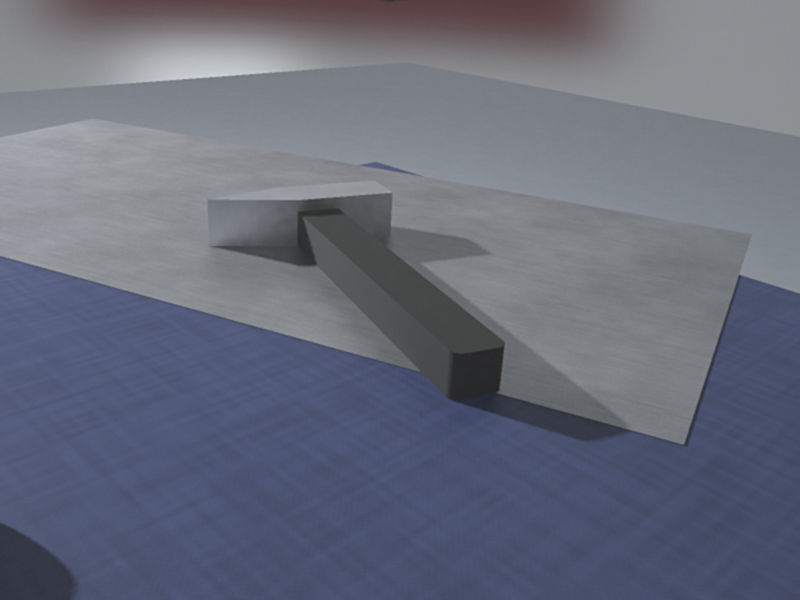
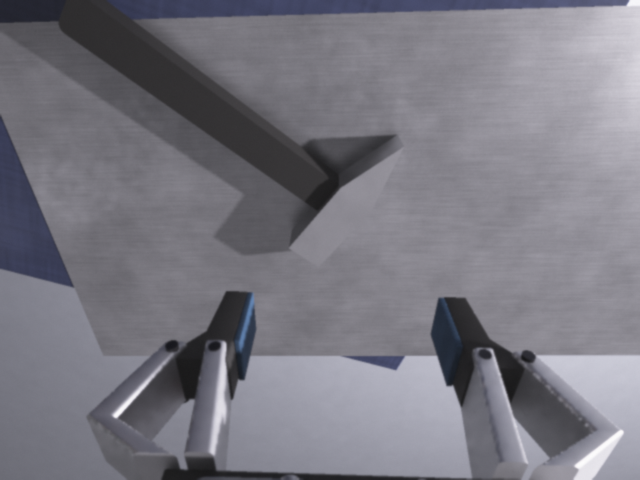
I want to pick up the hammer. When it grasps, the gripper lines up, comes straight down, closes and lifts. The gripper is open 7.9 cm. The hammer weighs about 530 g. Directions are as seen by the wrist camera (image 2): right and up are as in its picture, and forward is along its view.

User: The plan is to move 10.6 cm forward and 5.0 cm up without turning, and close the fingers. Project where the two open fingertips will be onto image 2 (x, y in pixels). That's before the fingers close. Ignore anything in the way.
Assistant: (279, 214) and (390, 217)

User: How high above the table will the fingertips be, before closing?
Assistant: 1.9 cm

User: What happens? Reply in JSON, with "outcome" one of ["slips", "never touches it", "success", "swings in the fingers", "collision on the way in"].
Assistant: {"outcome": "success"}
